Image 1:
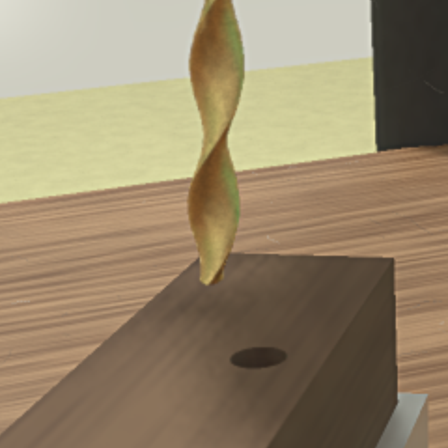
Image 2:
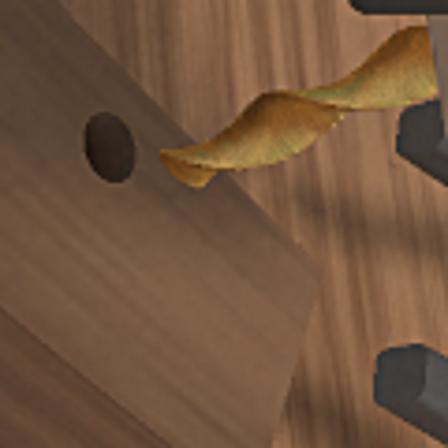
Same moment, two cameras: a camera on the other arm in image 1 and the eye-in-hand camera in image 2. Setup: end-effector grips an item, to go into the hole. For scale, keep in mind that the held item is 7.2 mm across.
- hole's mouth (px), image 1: [258, 357]
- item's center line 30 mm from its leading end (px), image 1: [217, 48]
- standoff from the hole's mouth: 0.013 m
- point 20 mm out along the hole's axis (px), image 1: [246, 220]
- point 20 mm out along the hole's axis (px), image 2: [236, 106]
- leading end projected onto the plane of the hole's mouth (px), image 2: [104, 191]
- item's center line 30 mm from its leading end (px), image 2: [402, 68]
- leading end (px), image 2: [182, 168]
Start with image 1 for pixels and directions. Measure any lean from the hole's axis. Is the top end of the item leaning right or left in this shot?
Right.
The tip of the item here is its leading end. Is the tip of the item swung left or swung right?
It's swung left.
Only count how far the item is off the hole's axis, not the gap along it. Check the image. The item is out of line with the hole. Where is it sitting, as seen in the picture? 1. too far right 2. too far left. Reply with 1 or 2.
2
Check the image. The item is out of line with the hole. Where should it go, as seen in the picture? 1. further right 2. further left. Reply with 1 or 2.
1
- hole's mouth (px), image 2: [110, 147]
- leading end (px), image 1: [211, 276]
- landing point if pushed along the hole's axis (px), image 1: [220, 360]
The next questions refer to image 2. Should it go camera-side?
No.
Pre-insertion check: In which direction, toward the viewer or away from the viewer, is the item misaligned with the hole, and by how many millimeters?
Toward the viewer, 3 mm
